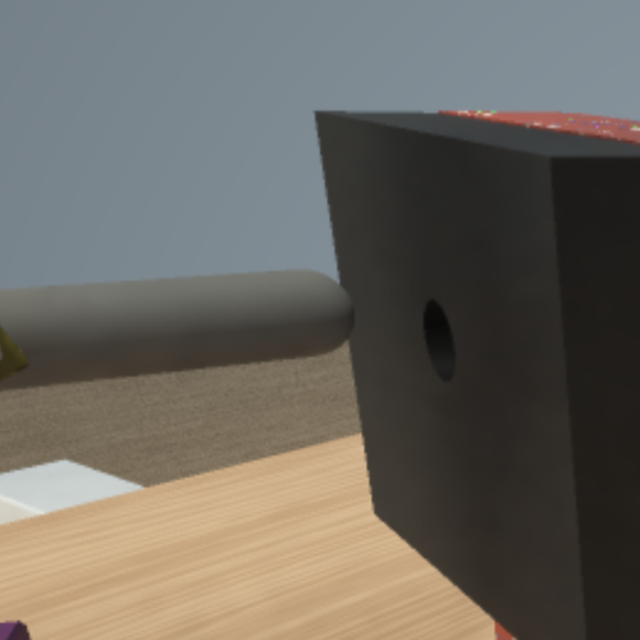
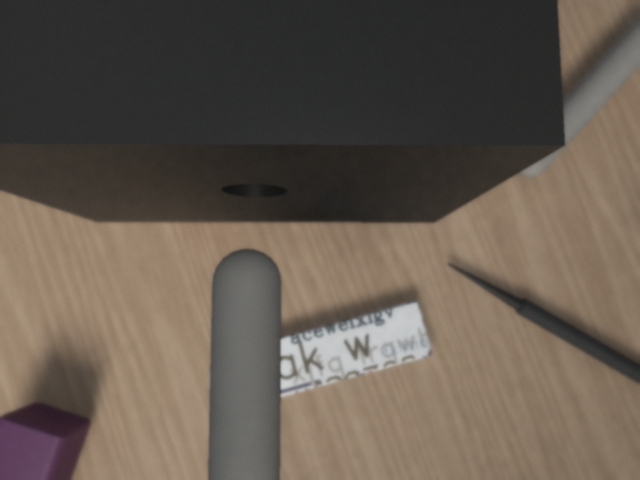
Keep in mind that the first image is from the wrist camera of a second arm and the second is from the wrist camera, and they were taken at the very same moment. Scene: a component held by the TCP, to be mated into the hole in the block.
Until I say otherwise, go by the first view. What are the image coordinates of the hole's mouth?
[439, 341]
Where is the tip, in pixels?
[351, 309]
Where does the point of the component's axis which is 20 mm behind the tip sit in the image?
[225, 320]
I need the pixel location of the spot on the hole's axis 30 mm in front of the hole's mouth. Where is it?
[262, 359]
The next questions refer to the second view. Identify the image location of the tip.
[247, 249]
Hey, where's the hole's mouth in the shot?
[254, 190]
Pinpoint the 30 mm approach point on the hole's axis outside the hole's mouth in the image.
[252, 320]
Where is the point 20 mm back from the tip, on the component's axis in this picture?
[246, 342]
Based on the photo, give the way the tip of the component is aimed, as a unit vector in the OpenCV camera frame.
[0.00, -1.00, 0.10]
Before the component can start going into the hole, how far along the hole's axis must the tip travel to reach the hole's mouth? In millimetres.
14.4 mm
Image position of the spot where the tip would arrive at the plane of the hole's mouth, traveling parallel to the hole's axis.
[248, 184]
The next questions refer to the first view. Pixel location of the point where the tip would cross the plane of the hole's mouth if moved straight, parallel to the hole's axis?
[433, 302]
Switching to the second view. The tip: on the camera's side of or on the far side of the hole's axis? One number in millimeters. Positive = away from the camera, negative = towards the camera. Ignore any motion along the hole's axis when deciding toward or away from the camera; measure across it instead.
-7.0
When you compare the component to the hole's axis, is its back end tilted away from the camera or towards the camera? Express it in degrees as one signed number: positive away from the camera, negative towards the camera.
0.4
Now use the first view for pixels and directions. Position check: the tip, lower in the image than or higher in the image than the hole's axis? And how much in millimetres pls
7.1 mm higher
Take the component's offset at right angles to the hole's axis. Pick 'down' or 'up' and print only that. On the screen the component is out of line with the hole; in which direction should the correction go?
down
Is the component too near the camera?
Yes
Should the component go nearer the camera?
No
